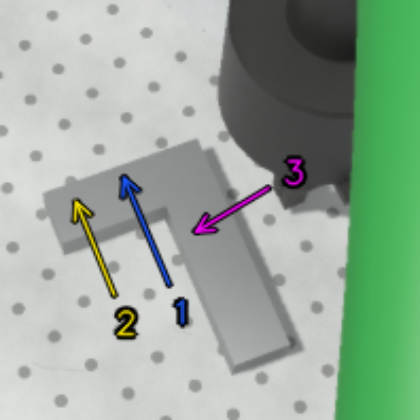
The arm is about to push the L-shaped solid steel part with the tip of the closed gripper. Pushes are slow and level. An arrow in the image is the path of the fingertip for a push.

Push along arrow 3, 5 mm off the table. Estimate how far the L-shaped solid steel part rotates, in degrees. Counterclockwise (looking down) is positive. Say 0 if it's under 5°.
0

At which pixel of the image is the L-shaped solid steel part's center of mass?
(179, 238)

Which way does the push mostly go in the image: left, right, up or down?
left
